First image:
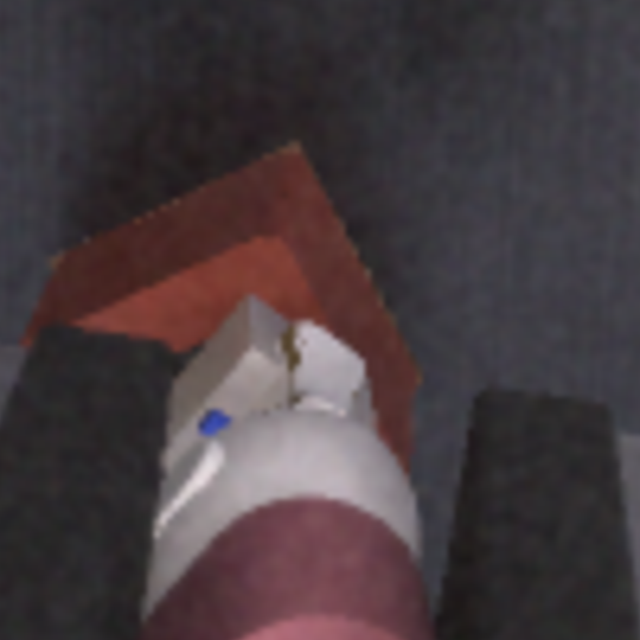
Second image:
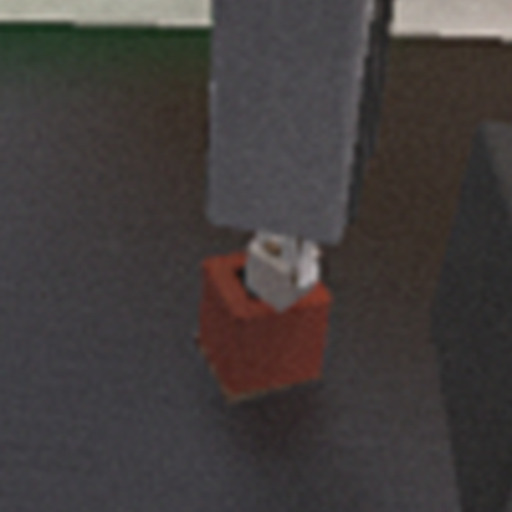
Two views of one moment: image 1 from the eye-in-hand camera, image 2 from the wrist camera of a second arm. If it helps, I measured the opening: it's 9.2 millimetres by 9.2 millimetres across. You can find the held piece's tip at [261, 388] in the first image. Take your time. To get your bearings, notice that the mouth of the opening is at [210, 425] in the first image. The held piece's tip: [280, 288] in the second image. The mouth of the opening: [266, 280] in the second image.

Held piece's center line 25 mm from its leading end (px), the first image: [274, 593]
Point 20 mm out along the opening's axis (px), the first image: [170, 582]
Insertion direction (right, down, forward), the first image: [0.08, -0.37, 0.93]
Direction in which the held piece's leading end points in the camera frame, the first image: [-0.02, -0.37, 0.93]
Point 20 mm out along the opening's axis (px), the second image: [276, 180]
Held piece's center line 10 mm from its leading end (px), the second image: [284, 243]
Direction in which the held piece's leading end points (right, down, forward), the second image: [-0.02, 0.84, 0.55]
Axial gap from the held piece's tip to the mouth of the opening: 0.7 mm
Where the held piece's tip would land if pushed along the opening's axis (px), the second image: [279, 292]
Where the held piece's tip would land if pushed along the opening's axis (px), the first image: [262, 384]
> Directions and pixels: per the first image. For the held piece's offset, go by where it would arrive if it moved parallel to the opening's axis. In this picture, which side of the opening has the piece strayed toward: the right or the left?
It has strayed toward the right.
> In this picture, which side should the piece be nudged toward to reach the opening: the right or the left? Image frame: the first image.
It should be nudged toward the left.
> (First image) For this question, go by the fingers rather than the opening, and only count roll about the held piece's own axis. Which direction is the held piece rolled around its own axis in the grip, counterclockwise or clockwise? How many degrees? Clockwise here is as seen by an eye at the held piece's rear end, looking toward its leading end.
Clockwise, 31.3°
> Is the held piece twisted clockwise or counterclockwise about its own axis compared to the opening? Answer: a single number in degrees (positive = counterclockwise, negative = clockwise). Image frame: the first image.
24.4
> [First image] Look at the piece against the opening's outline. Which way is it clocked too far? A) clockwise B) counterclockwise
B
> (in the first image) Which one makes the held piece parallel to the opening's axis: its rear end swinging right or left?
Left
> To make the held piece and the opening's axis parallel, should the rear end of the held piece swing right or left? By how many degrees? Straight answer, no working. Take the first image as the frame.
Left, 5.7°
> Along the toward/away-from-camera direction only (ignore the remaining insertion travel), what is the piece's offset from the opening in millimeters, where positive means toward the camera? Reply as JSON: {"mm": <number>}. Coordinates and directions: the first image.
{"mm": 3.1}
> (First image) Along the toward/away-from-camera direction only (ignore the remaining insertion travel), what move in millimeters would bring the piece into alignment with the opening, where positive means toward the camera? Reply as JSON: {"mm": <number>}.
{"mm": -3.1}
